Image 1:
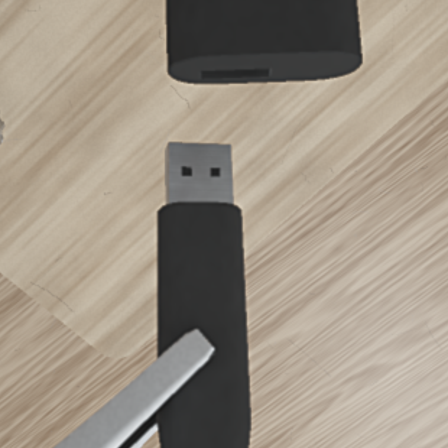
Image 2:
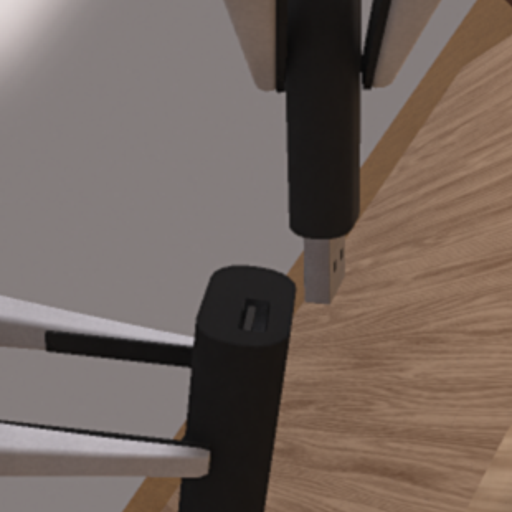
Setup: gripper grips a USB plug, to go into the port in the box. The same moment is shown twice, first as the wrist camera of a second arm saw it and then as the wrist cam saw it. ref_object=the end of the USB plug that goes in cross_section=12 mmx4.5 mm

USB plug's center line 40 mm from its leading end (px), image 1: (203, 372)
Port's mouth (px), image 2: (255, 314)

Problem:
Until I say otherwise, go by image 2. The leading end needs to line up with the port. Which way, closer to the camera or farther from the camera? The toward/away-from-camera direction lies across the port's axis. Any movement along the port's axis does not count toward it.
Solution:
Farther

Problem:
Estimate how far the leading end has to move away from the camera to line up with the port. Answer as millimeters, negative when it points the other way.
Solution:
7.2
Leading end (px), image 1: (198, 146)
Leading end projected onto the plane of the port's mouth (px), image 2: (316, 342)

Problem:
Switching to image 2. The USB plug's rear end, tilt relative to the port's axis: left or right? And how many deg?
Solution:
Left, 9°
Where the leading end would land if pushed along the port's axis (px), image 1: (196, 92)
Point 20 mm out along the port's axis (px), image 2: (267, 212)
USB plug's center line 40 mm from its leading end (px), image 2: (323, 49)

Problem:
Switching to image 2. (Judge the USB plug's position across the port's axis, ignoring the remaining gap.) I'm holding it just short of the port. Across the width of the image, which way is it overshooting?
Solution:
To the right.

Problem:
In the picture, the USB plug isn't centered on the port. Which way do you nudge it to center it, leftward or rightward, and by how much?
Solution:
Leftward, 11.7 mm
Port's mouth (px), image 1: (235, 73)
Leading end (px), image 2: (325, 289)

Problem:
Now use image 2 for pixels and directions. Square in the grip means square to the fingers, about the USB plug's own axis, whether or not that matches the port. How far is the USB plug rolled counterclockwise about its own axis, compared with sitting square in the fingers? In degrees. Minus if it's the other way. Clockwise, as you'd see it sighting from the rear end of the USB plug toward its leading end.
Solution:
-18

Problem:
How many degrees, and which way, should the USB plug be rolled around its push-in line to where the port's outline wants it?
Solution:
12° counterclockwise.

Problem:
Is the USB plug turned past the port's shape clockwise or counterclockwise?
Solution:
clockwise
